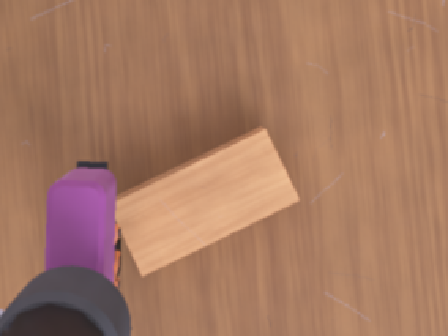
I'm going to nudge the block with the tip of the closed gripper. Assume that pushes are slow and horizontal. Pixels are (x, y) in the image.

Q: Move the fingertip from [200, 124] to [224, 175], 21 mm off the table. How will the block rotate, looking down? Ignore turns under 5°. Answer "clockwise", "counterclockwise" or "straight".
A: clockwise
